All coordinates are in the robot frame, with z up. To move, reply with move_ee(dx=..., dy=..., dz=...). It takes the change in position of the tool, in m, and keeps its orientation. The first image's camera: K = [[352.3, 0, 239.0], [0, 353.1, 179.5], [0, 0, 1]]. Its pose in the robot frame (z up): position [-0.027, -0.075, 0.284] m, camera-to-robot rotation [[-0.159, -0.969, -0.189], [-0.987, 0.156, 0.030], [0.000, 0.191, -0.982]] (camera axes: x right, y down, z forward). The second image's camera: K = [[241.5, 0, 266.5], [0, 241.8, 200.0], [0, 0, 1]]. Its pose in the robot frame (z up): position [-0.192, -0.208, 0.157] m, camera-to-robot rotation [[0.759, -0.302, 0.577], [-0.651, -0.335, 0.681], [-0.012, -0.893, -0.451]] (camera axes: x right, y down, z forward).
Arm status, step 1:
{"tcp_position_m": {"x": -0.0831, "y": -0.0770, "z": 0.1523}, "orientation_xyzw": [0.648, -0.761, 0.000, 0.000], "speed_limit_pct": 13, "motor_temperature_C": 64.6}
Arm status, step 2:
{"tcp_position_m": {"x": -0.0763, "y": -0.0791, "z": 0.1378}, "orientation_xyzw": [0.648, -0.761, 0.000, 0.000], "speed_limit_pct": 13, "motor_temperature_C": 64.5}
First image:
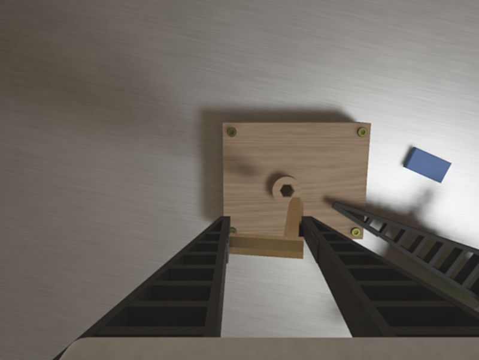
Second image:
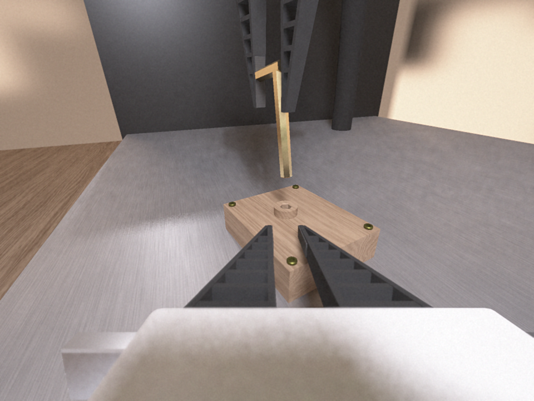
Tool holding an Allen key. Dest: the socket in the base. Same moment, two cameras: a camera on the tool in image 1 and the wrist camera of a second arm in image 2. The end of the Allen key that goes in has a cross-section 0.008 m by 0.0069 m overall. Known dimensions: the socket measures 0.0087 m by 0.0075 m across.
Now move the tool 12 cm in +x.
move_ee(dx=0.1200, dy=0.0000, dz=0.0000)

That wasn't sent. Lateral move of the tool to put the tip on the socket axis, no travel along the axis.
move_ee(dx=0.0019, dy=0.0019, dz=0.0000)
